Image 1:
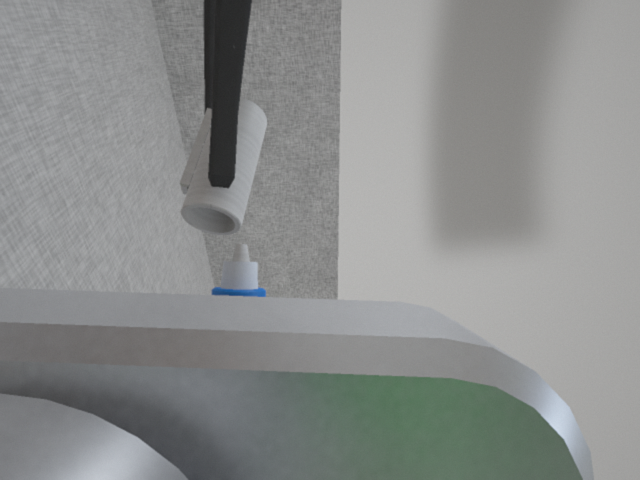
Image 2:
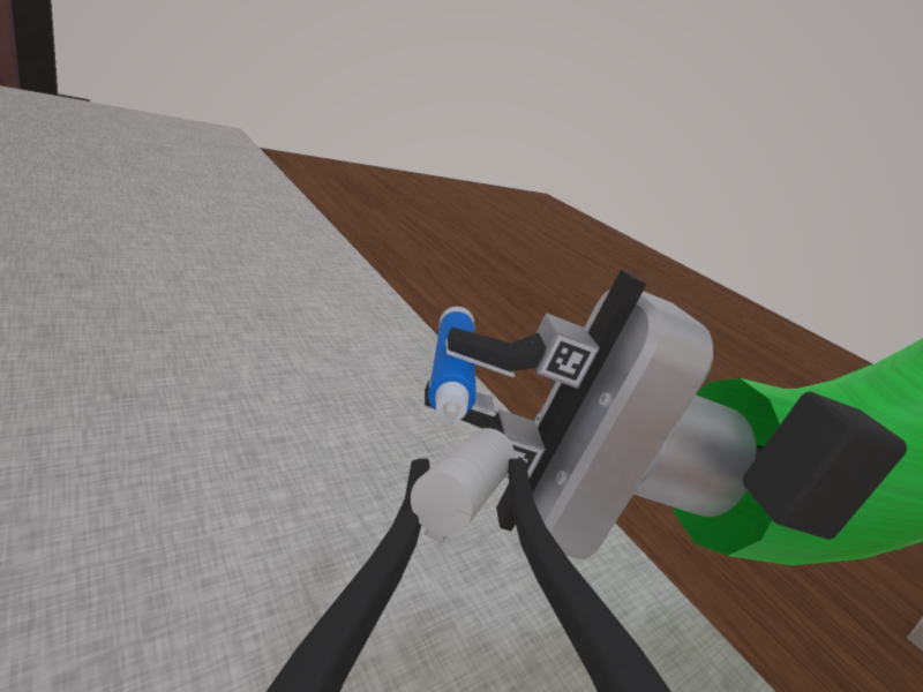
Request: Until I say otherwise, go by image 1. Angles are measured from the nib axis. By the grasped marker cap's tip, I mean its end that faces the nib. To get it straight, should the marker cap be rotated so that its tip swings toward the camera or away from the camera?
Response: Away from the camera
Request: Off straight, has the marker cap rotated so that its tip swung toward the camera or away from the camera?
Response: Toward the camera
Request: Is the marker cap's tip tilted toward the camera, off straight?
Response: Yes.
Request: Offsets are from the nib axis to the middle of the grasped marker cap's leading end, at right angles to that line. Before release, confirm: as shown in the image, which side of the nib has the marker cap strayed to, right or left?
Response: Left
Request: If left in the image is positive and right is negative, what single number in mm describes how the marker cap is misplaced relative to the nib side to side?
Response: +8.5 mm
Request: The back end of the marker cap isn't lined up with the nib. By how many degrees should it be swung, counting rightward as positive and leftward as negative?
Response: -10.5°
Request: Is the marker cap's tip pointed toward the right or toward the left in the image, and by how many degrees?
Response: Toward the left, 10.5°
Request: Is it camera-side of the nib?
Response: Yes.
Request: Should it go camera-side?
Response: No.
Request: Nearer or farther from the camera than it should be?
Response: nearer
